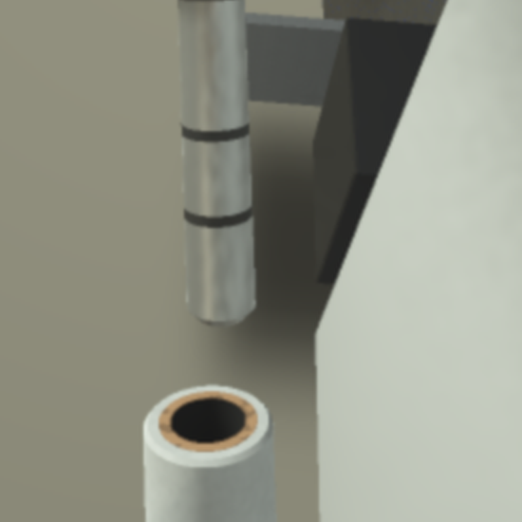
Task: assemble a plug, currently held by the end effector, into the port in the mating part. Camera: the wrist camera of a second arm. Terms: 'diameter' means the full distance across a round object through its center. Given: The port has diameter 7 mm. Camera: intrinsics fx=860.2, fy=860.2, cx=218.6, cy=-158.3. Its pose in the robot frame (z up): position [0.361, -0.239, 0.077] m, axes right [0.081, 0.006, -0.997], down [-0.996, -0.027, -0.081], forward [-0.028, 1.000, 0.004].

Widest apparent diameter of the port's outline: 77 px
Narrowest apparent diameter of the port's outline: 46 px
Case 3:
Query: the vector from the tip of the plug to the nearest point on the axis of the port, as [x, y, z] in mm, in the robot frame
[-0.2, -0.2, 1.5]
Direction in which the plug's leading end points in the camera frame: [0.03, 1.00, -0.07]
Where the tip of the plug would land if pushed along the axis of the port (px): (224,418)
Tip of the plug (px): (221,314)
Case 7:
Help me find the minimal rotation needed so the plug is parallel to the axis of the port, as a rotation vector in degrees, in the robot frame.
[0, 0, 0]
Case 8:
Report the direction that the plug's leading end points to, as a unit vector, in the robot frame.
[-0.99, -0.09, -0.11]
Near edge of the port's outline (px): (208,444)
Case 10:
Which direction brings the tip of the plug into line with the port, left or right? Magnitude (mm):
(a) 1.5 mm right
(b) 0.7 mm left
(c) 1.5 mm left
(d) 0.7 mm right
c
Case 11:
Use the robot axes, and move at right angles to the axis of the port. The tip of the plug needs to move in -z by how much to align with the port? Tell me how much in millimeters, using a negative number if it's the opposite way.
-1.5
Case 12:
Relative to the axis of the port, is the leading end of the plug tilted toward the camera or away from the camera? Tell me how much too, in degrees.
0°
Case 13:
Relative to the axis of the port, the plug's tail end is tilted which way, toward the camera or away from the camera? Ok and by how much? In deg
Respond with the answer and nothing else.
0°
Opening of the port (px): (208,420)
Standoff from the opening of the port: 9.2 mm
